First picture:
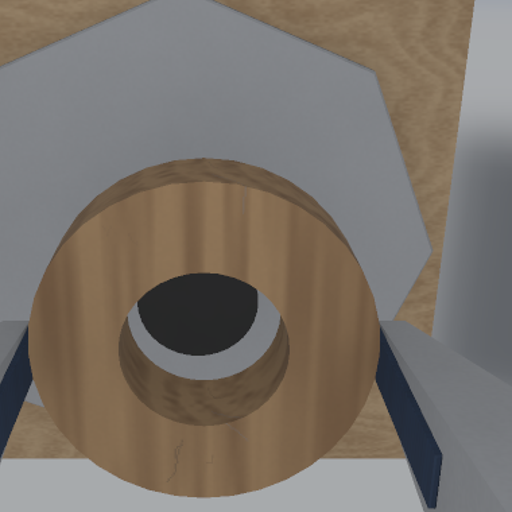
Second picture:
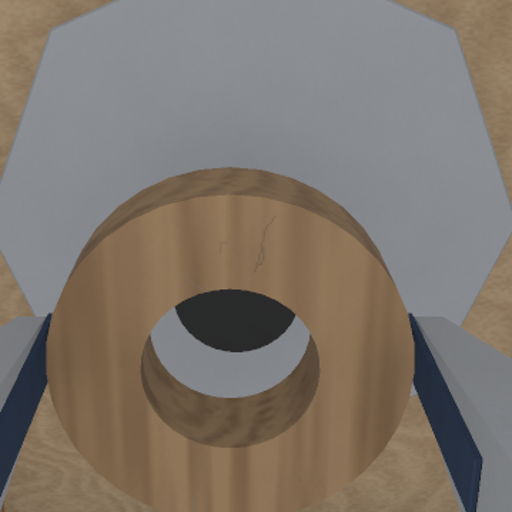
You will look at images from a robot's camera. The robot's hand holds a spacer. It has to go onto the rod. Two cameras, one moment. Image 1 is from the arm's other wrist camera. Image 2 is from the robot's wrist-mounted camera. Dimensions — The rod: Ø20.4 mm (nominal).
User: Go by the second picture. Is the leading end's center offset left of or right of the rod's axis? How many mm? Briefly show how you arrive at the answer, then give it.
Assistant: Leading end at (230, 327), rod at (236, 293)
Gap along the axis ≈ 8.1 mm
Pushed straight on, it lands at (230, 307)
Its miss has a component of 6.8 px left
Scale that way ≈ 6.28 px/mm
Offset = 6.8 / 6.28 = 1.1 mm
Answer: left, 1.1 mm
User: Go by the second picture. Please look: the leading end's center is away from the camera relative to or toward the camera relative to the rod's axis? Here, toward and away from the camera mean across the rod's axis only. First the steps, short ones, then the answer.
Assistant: The second picture: leading end at (230, 327), rod at (236, 293)
The first picture: leading end at (204, 312), rod at (197, 302)
Let g be the gap along the axis, d the offset away from the second picture's camera, and s the offset to the right in the second picture
s ≈ -1.1 mm
In the second picture it looks 5.0 mm out along the axis: 0.36 g + 0.93 d + 0.01 s = 5.0
In the first picture it looks 1.5 mm out along the axis: 0.44 g - 0.9 d + 0.03 s = 1.5
Solving: g = 8.1 mm, d = 2.3 mm
Answer: away
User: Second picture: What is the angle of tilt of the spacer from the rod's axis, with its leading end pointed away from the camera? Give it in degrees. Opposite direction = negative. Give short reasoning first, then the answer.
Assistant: If it were straight, the spacer would be seen about 24° from end-on
It's seen about 26° from end-on
Its tail end leans 26 - 24 = 2° away from the camera, so its leading end points toward the camera
Answer: -2
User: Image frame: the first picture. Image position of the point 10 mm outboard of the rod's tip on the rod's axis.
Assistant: (197, 330)
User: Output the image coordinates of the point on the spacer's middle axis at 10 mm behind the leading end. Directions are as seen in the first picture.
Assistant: (204, 340)
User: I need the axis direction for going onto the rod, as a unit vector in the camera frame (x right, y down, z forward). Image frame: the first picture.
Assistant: [0.00, -0.39, 0.92]
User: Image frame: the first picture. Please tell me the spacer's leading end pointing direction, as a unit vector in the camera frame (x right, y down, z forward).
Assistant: [0.00, -0.36, 0.93]
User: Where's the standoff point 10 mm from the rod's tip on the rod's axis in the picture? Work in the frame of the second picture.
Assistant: (237, 318)
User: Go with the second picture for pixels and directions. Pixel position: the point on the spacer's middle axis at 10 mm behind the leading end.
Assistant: (230, 358)
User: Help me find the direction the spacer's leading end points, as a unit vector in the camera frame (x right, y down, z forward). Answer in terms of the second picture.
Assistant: [0.00, -0.36, 0.93]
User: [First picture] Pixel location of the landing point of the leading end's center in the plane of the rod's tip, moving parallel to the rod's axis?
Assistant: (204, 290)
